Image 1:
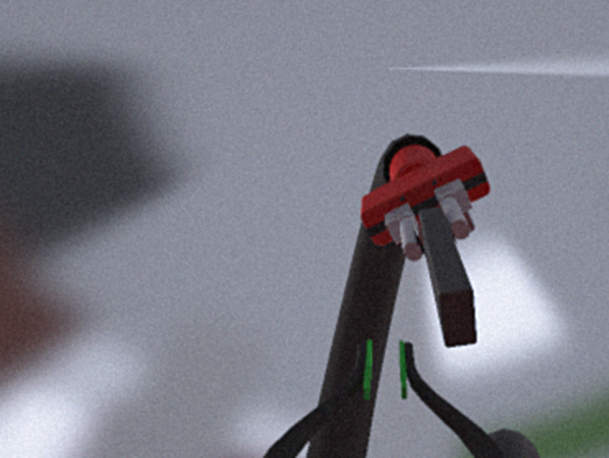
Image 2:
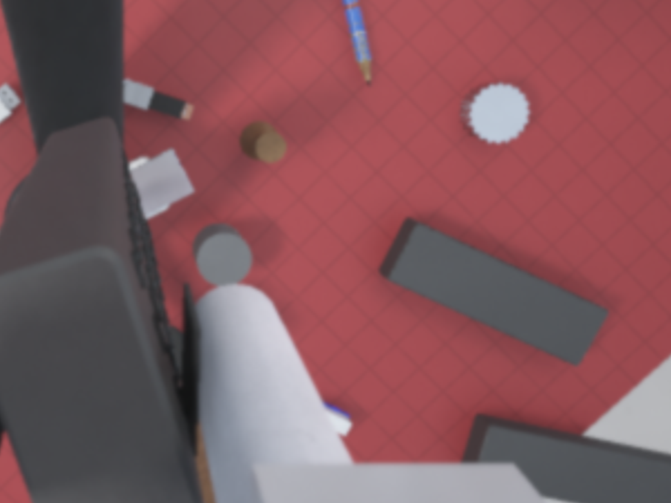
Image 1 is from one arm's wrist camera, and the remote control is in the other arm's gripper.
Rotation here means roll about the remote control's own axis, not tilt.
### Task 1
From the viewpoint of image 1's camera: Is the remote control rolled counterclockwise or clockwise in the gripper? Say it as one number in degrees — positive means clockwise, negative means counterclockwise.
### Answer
18
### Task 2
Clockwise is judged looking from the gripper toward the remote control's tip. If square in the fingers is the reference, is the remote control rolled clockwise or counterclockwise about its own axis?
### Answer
counterclockwise
